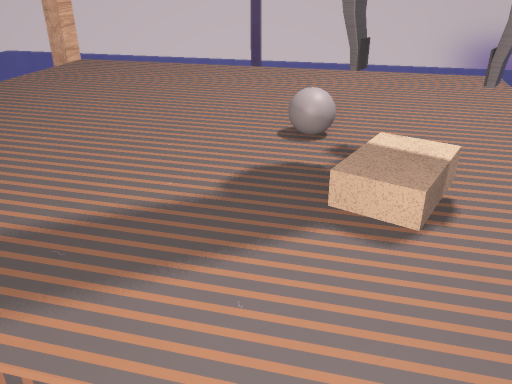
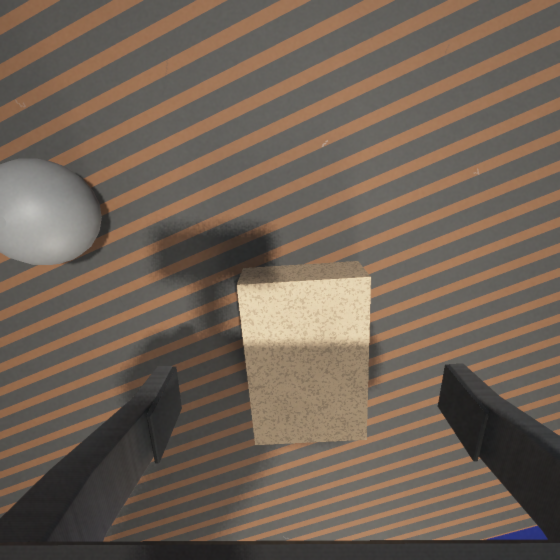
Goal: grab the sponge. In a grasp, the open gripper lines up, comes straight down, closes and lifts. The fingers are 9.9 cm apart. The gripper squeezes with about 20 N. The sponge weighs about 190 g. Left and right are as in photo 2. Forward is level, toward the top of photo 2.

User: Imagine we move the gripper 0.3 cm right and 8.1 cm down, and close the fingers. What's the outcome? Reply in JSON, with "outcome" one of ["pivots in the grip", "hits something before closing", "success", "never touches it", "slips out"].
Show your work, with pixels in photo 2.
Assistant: Open fingertips: [222, 303] and [384, 301]
Their height above the table: 0.8 cm
Way in: clear.
The fingers overlap it by 2.2 cm from their tips.
Width at the pads: 7.1 cm
Once gripped, the pads press on it head-on.
Weight: about 190 g
Center of mass: [305, 354], 3.2 cm horizontally from the middle of where it's gripped
The pads can hold that.
Answer: {"outcome": "success"}

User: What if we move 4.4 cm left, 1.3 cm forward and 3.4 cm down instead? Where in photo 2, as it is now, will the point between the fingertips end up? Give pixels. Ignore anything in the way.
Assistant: [210, 317]

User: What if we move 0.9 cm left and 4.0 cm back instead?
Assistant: [285, 466]

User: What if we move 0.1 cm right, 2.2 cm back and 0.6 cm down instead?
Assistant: [308, 421]
